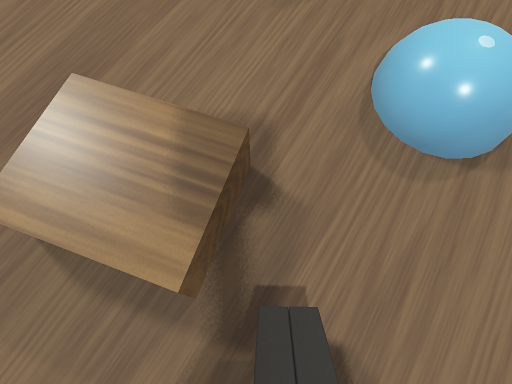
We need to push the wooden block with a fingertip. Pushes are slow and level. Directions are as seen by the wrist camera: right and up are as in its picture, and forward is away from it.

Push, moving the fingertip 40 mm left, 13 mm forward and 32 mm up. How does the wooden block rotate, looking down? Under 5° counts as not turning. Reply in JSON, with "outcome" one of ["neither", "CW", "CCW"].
{"outcome": "neither"}
